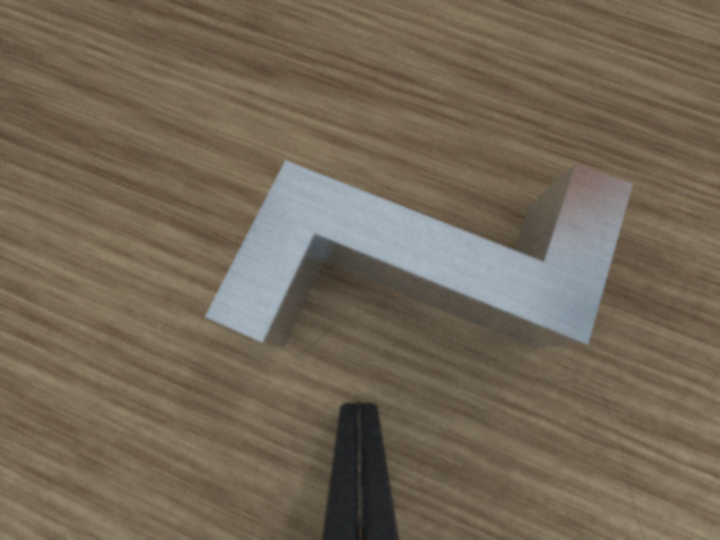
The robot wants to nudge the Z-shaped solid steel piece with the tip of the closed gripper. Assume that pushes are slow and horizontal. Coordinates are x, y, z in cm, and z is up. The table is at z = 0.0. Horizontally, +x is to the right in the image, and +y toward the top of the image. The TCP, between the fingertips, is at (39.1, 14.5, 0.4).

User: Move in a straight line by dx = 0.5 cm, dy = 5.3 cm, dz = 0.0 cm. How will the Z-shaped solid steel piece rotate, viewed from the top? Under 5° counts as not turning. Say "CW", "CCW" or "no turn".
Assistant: CW
